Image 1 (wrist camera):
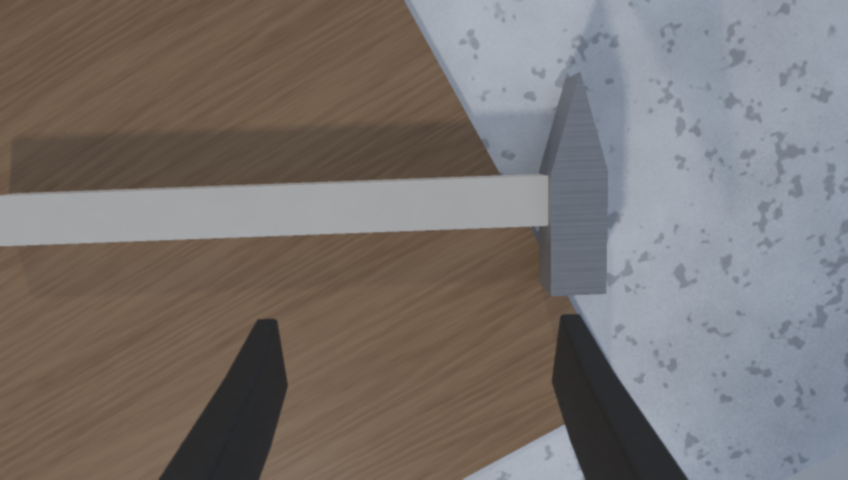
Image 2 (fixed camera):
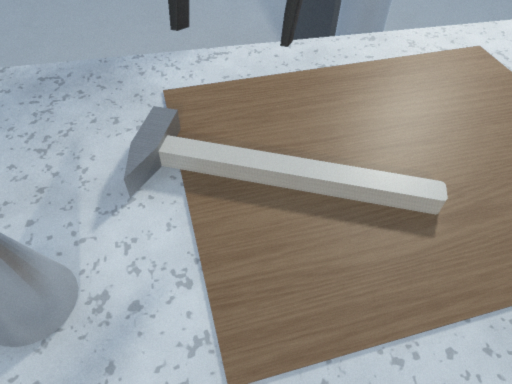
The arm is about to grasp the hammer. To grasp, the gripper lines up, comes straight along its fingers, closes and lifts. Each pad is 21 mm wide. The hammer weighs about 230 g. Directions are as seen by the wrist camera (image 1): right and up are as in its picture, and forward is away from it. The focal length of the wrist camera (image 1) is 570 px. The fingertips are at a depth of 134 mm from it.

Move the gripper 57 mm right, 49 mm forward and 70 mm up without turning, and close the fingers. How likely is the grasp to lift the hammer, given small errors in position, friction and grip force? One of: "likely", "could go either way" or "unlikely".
unlikely

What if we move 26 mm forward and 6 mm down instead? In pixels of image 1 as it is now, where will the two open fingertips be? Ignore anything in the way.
[306, 356] and [534, 352]

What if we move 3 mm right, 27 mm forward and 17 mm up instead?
[316, 274] and [542, 271]

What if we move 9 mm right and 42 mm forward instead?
[345, 327] and [553, 324]

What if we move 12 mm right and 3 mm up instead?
[336, 343] and [608, 338]
